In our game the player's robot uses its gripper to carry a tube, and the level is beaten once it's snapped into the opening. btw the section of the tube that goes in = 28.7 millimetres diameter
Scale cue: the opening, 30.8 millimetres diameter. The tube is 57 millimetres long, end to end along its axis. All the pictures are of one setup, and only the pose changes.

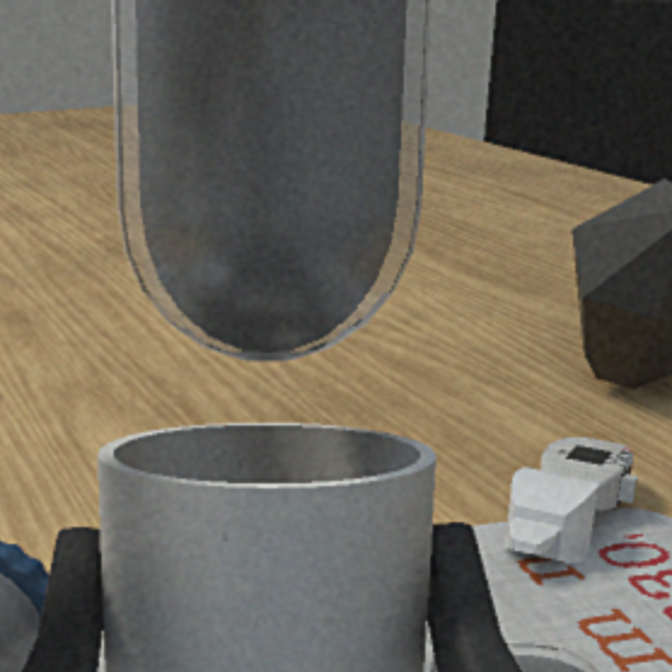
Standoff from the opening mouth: 9.2 mm

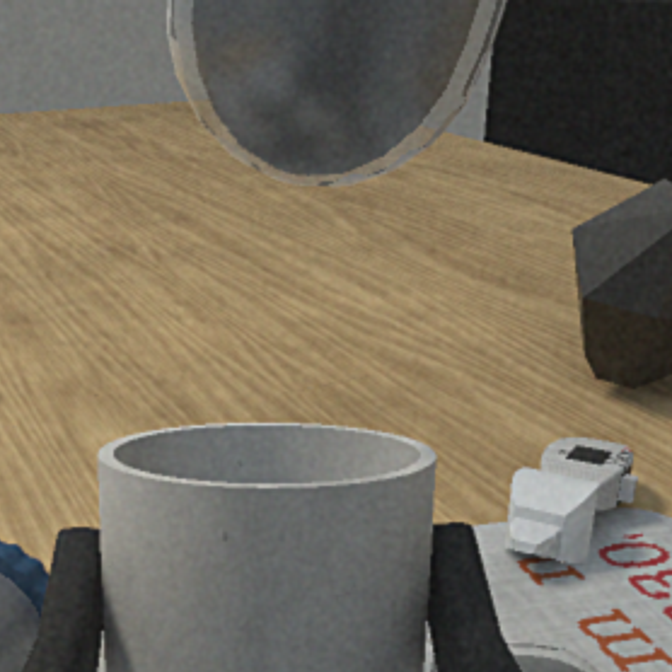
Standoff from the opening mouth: 26.2 mm

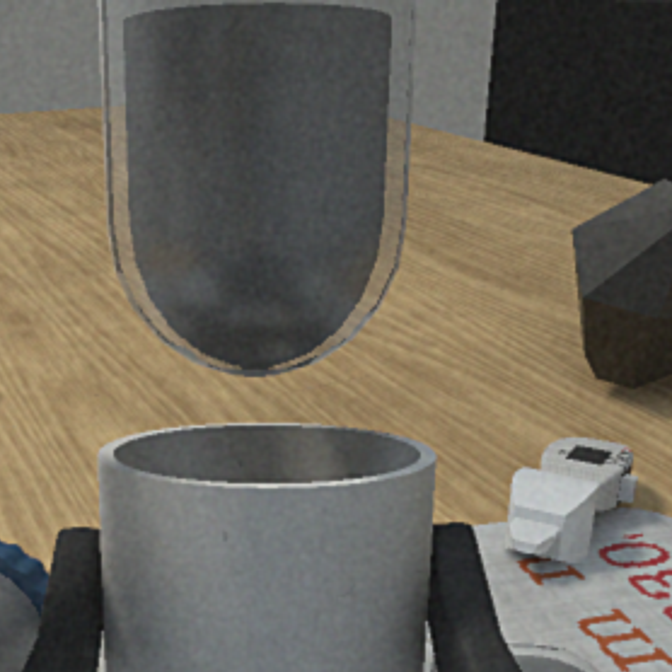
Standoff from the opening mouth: 7.7 mm

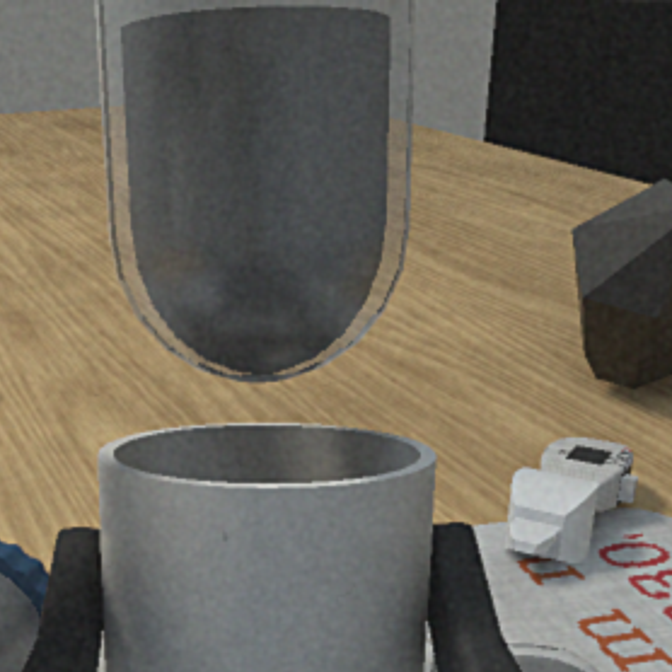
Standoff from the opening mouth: 7.2 mm

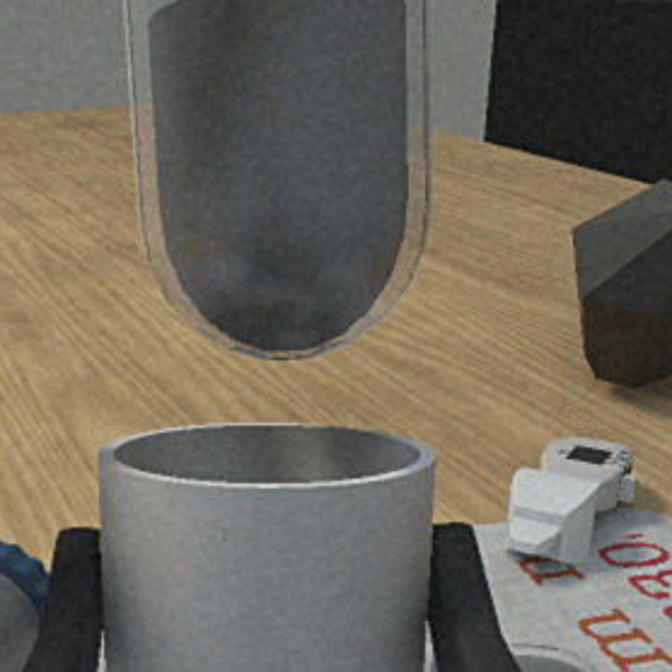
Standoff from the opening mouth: 8.8 mm

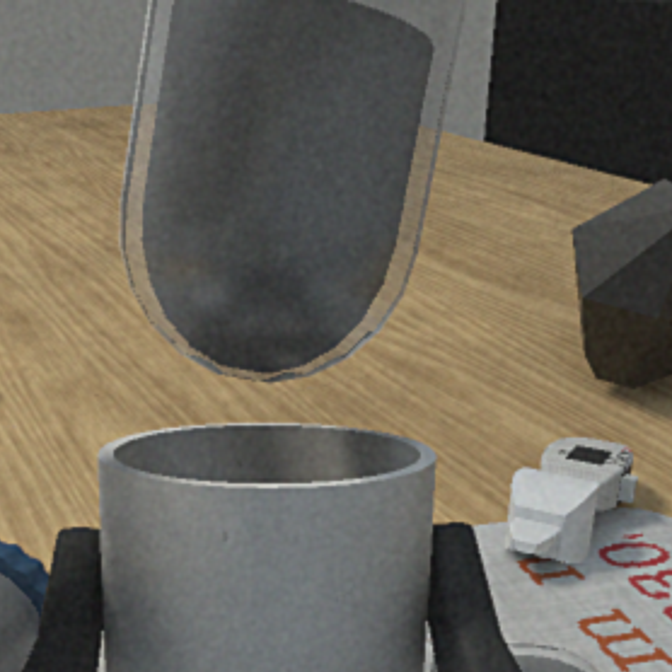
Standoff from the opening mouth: 7.5 mm
